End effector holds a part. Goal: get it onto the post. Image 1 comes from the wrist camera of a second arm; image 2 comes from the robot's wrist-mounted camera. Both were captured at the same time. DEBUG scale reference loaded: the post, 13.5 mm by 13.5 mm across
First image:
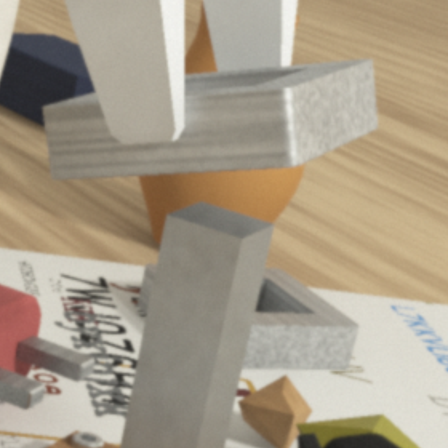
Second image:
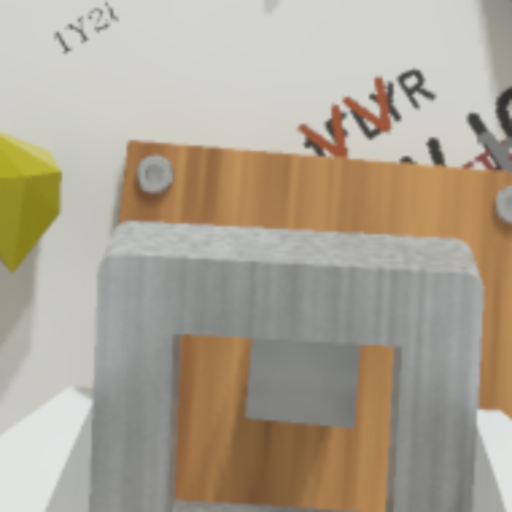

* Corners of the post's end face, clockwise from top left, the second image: (254,304), (361,313), (354,428), (245,418)
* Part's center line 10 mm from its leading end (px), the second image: (282,443)
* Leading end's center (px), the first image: (218,153)
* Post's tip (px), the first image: (221,219)
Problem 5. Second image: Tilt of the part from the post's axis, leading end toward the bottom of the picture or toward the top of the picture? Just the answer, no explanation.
Up
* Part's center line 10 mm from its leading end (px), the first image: (212,92)
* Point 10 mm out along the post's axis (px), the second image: (303,372)
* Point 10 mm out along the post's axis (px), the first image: (233,161)
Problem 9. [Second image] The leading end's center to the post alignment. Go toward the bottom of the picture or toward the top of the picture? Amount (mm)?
Up, 3.4 mm
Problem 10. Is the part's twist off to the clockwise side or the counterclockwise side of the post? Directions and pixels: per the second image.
counterclockwise
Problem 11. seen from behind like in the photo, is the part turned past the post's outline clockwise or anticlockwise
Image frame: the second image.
anticlockwise
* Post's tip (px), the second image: (304,365)
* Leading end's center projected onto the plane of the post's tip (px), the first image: (206,211)
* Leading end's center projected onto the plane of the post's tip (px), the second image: (286,394)
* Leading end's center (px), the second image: (284,403)
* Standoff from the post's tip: 10.0 mm
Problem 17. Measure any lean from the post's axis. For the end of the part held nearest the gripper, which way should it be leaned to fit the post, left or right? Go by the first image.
right
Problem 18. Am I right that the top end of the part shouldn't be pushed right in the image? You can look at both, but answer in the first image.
No
